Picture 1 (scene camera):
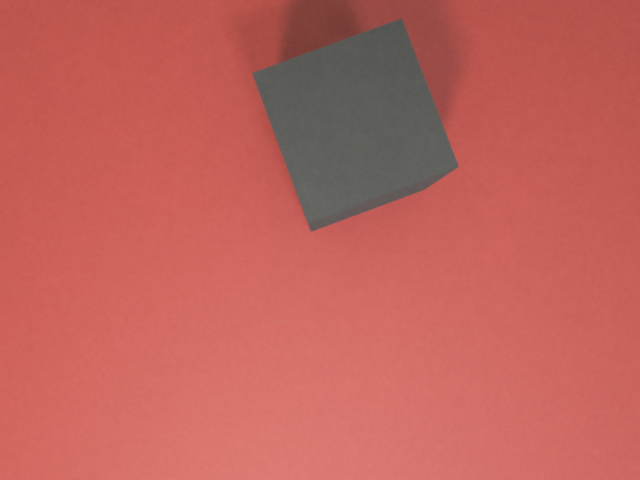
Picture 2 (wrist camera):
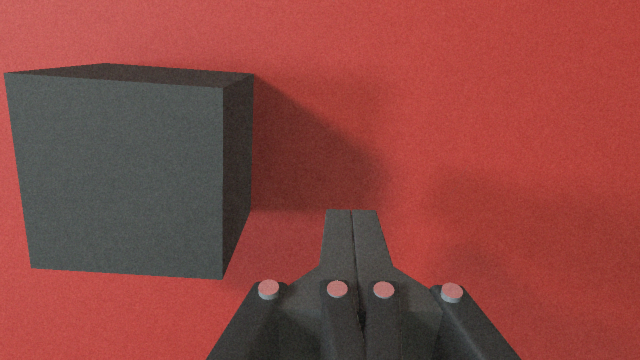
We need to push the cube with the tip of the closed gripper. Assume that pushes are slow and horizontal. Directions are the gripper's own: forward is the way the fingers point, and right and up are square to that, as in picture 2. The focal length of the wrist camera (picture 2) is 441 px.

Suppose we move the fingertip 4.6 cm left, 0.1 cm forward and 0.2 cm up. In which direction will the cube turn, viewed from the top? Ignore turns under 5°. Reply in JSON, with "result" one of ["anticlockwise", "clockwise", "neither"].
{"result": "clockwise"}
